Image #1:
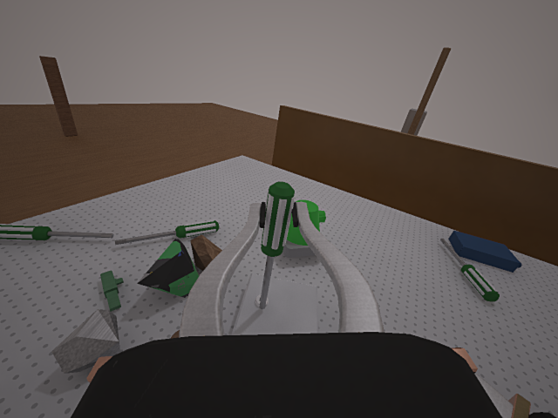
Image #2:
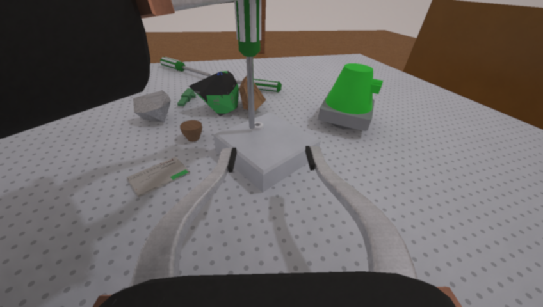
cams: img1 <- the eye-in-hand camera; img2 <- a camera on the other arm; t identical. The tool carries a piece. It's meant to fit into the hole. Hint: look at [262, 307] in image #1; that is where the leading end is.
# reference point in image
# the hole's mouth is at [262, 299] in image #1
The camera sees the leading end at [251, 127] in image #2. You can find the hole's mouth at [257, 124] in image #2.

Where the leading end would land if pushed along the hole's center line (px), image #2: [251, 127]
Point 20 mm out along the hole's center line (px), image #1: [265, 282]
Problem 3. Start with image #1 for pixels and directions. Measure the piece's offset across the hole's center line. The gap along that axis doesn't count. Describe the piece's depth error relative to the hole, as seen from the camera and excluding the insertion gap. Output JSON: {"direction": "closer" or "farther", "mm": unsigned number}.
{"direction": "closer", "mm": 7}
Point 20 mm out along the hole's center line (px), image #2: [257, 103]
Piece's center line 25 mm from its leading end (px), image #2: [251, 100]
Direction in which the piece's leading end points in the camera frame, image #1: [-0.14, 0.84, 0.52]
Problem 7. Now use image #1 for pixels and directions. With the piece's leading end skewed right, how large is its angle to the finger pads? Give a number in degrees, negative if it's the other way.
-9.3
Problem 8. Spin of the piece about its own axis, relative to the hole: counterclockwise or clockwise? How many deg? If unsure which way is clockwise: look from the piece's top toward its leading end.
Can't tell exactly from this view: somewhere between 23.0° clockwise and 23.0° counterclockwise. I'd look again from closer, or from another side.
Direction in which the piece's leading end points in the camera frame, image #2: [-0.03, 0.78, 0.63]
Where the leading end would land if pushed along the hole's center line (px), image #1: [262, 307]
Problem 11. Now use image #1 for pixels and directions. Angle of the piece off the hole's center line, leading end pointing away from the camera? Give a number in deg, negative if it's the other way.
1.3
